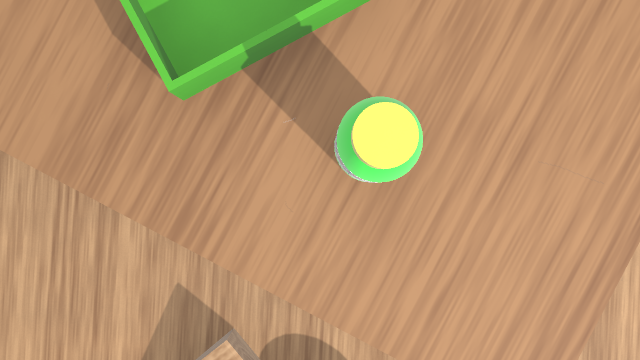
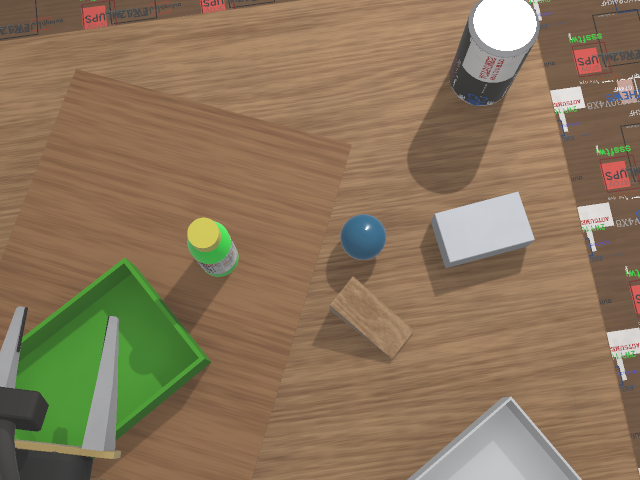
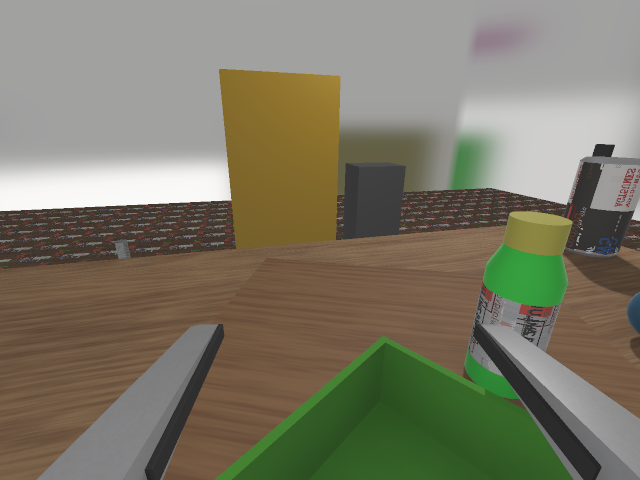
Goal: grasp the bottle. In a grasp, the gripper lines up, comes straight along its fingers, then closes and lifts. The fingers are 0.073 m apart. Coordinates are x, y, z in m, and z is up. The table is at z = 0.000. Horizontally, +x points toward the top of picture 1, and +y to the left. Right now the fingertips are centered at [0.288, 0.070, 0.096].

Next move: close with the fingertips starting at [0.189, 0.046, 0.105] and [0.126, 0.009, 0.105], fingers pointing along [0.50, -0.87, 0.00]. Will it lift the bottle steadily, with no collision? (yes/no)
yes
